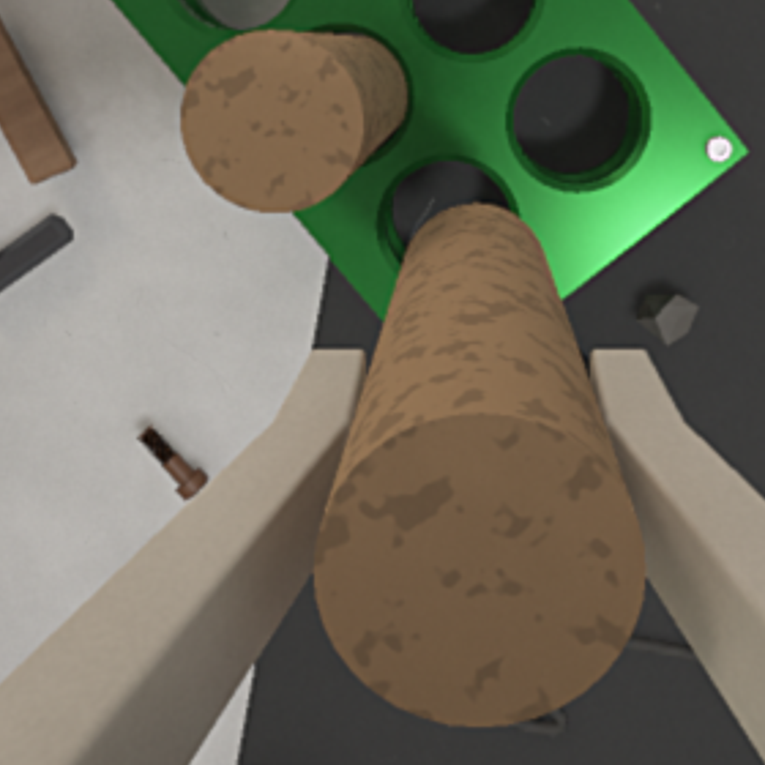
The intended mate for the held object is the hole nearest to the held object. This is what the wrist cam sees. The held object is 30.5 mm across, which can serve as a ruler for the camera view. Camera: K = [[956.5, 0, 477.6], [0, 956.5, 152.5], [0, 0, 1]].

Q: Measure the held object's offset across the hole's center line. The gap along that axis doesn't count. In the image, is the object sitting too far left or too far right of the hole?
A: Right

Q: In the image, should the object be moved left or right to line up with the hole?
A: Left

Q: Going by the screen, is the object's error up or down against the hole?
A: The error is down on the screen.

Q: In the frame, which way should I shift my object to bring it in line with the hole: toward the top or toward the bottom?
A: top
